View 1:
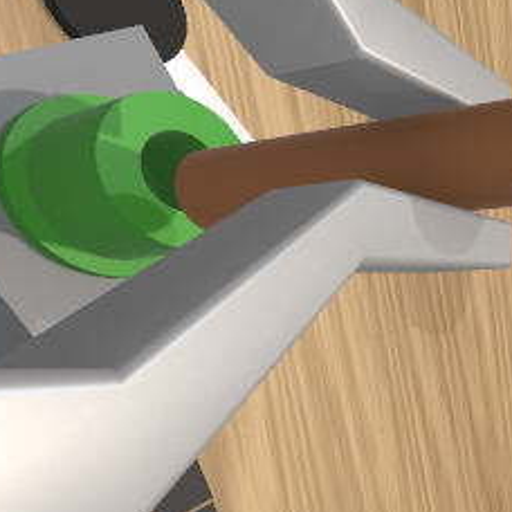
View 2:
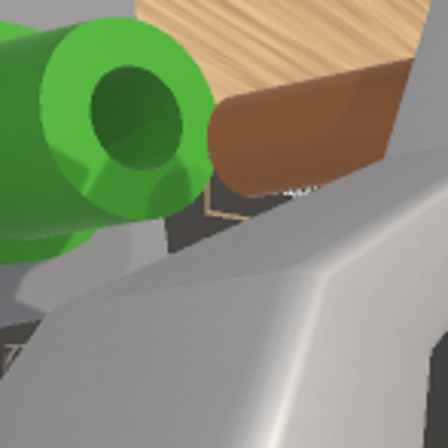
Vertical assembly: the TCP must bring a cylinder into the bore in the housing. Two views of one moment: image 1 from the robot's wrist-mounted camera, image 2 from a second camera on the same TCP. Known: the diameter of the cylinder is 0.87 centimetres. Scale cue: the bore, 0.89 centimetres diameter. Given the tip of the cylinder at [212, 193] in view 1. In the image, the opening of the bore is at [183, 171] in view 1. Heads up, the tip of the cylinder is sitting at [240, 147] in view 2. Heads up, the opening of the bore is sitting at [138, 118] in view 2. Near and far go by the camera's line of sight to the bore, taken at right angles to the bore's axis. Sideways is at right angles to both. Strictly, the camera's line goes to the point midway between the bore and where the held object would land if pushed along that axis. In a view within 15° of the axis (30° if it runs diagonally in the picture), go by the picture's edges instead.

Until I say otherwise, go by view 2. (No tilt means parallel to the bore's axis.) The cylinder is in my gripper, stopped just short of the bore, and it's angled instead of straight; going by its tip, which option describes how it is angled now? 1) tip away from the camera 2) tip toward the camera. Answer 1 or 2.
2
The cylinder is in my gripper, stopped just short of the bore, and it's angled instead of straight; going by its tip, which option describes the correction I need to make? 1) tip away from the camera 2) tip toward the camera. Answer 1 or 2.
1
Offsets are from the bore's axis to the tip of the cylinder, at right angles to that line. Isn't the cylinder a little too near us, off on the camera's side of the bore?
No
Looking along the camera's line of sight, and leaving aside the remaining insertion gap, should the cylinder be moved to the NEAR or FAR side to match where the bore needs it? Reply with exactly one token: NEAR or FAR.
NEAR
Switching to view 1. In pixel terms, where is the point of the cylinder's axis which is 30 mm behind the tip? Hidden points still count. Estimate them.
[444, 162]
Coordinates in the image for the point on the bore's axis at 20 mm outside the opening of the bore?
[308, 143]
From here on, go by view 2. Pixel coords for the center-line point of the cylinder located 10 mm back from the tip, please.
[343, 127]
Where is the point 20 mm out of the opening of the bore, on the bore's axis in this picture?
[338, 79]
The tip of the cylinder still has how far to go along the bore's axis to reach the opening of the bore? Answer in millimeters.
8 mm
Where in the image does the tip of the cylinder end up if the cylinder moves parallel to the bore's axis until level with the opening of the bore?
[166, 161]
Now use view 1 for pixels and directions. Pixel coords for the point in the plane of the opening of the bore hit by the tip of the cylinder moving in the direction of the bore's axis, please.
[166, 202]
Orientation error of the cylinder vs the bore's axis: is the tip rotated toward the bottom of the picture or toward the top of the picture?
up
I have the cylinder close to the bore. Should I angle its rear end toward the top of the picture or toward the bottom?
Top
